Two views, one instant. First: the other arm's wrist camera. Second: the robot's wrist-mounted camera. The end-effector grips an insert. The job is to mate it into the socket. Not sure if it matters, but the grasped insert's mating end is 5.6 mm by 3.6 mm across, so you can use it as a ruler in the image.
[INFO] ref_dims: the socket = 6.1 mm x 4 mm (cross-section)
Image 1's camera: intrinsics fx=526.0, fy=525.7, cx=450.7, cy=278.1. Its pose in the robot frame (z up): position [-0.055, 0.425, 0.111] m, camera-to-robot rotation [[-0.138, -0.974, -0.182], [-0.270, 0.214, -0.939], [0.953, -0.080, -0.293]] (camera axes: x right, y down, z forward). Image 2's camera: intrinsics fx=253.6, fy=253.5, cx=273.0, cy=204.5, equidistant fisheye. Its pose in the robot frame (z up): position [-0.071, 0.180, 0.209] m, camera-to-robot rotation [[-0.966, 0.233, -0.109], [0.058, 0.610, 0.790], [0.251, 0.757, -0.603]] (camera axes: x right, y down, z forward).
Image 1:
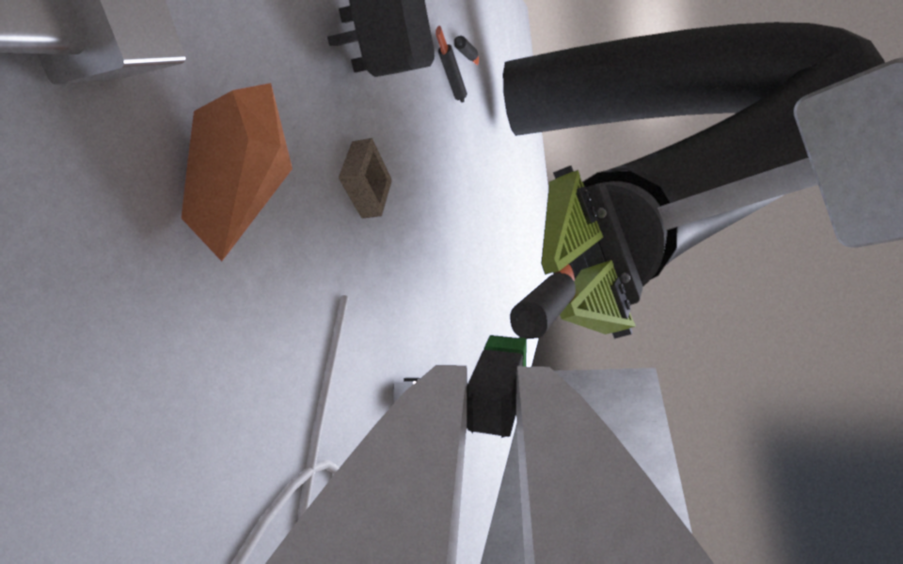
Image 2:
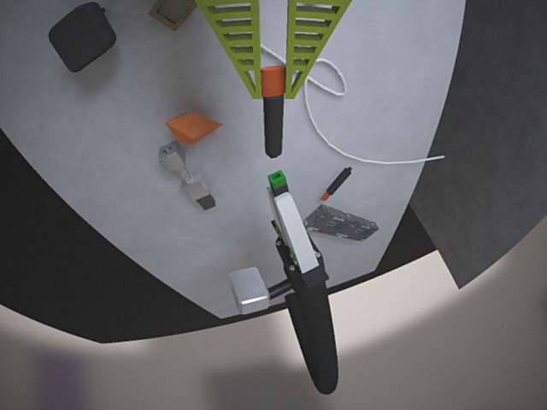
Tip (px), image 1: (523, 325)
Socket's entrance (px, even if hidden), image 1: (507, 356)
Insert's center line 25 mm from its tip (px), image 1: (544, 303)
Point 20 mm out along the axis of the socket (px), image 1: (520, 321)
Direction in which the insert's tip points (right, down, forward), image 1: [-0.39, 0.19, -0.90]
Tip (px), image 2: (273, 156)
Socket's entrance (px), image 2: (276, 176)
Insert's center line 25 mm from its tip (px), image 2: (273, 127)
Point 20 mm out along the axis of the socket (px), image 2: (271, 156)
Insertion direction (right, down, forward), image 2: [0.18, 0.56, 0.81]
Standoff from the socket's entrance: 20.1 mm
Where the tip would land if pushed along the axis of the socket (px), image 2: (278, 176)
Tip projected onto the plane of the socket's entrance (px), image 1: (511, 362)
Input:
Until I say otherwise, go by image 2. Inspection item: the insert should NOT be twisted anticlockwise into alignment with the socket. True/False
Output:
False
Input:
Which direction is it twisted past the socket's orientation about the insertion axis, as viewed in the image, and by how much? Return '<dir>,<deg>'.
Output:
clockwise,11
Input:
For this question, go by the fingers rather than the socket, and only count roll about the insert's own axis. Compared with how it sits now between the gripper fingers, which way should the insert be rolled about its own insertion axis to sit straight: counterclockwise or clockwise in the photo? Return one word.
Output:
clockwise
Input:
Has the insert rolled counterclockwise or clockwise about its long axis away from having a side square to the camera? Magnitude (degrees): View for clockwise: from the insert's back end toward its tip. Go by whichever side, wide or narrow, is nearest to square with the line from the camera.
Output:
Can't tell exactly from this view: probably between 1° counterclockwise and 41° counterclockwise. A closer look or another angle would help.
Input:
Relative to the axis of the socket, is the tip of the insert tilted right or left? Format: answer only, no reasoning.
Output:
Left
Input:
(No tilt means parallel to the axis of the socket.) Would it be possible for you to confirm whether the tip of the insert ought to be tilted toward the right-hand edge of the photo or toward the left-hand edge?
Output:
It ought to be tilted toward the right-hand edge.
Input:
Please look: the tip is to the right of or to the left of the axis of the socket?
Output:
Right
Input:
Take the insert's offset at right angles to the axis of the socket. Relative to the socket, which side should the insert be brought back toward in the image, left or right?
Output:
Left
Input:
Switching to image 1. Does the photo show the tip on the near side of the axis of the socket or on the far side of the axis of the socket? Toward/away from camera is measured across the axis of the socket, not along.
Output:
Far side
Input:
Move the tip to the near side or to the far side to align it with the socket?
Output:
Near side
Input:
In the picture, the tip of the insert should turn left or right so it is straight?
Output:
right
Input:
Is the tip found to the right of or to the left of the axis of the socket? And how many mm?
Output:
1.2 mm right
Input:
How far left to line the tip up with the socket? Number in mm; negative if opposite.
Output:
1.2
